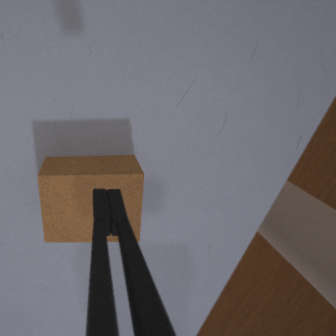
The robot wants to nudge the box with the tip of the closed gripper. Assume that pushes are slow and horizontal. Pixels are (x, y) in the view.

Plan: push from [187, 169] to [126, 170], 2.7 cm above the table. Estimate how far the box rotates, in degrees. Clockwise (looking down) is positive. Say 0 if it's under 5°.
-12
